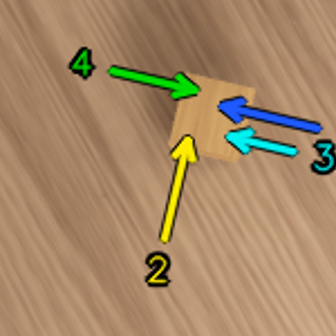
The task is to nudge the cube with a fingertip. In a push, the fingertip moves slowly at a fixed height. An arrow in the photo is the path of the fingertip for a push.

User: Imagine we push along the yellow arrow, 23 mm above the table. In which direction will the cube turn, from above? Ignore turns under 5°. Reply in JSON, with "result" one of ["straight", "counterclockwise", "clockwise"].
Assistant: {"result": "clockwise"}
